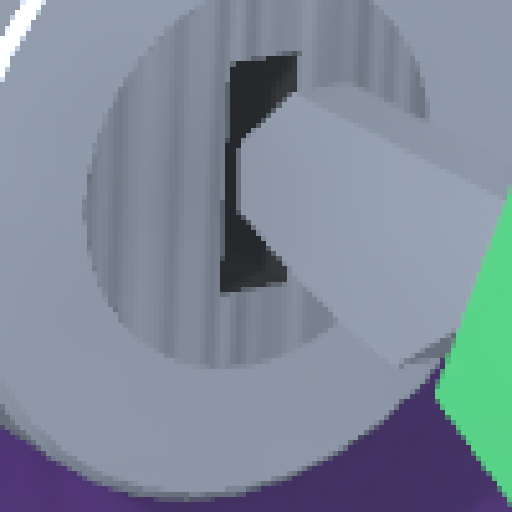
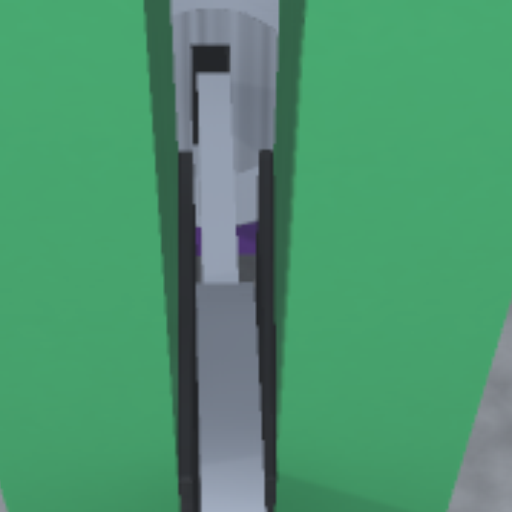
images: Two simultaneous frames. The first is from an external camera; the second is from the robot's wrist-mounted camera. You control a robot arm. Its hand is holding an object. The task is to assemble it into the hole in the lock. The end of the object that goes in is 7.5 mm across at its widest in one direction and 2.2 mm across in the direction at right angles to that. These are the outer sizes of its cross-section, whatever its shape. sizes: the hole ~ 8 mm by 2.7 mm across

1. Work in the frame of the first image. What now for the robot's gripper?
It's lined up and straight, so push it straight in.
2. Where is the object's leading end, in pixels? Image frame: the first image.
(265, 171)
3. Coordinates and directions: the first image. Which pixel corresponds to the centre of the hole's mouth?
(258, 173)
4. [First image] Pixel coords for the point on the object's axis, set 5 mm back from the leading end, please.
(349, 215)
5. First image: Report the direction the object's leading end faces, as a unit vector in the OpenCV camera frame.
[-0.49, -0.39, 0.78]
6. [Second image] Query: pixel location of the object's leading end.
(213, 96)
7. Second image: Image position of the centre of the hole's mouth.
(210, 96)
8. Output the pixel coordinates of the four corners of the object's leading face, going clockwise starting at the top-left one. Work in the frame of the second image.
(197, 82), (228, 81), (228, 109), (198, 110)
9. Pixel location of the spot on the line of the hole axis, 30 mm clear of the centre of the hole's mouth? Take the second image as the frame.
(218, 387)
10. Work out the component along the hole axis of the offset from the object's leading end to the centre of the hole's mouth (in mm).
0.2 mm
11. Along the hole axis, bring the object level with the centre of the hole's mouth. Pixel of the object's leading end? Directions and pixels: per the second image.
(213, 94)
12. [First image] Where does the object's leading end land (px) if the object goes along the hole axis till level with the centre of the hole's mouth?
(263, 169)
